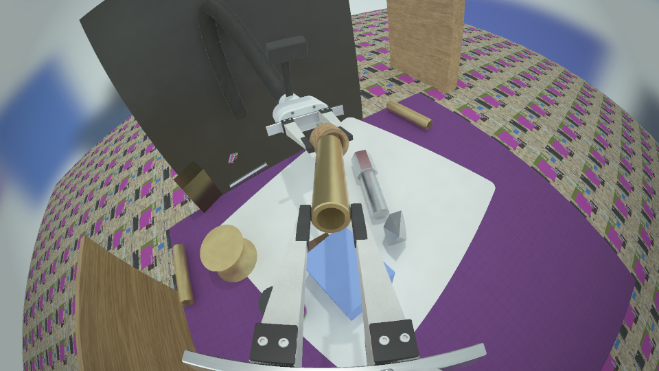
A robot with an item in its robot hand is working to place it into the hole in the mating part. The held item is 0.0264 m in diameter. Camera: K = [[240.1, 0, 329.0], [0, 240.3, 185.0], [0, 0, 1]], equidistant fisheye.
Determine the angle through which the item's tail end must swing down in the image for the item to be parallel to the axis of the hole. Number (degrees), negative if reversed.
-1
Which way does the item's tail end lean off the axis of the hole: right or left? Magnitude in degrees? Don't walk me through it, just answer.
Left, 20 degrees
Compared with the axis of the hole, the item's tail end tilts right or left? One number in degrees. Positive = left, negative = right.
20
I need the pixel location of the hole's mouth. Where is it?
[332, 145]
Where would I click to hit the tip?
[329, 146]
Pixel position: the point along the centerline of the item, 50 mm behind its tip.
[329, 169]
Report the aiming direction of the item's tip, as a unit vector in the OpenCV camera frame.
[-0.01, -0.54, 0.84]
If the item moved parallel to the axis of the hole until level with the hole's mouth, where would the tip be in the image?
[327, 144]
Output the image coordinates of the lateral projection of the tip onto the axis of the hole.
[334, 148]
